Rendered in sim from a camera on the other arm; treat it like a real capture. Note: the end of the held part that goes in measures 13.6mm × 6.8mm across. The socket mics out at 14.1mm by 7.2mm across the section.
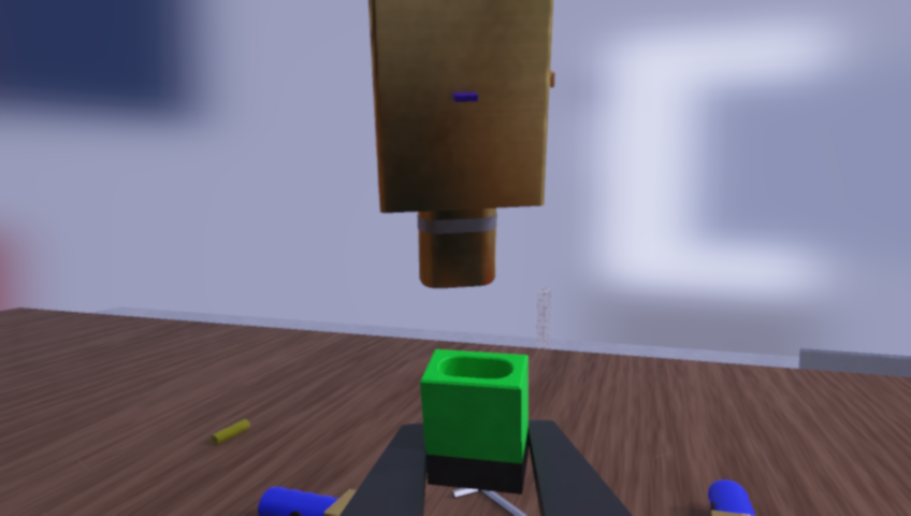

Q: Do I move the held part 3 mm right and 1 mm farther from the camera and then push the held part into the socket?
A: Not yet. Swing the held part's back end 2.2 degrees left, pivoting on its leading end. Roll it 19.3 degrees clockwise, as seen from its back end. Then make that move, and push it straight in.
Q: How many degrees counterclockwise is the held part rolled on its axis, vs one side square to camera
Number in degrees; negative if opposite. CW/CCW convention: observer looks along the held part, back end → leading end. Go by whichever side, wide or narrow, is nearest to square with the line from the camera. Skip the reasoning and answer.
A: 7.7
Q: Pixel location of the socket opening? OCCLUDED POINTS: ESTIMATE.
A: [475, 366]
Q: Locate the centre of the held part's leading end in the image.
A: [457, 280]
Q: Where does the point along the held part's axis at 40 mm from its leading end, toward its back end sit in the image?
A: [456, 42]
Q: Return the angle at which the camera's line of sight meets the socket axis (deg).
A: 58.9 degrees
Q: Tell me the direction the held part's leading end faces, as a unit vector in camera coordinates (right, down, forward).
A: [0.01, 0.93, 0.37]
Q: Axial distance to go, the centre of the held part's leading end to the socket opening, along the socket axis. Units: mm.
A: 18 mm
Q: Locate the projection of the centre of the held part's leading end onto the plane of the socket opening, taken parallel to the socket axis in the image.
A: [462, 369]
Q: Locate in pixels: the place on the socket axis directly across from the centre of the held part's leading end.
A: [471, 277]
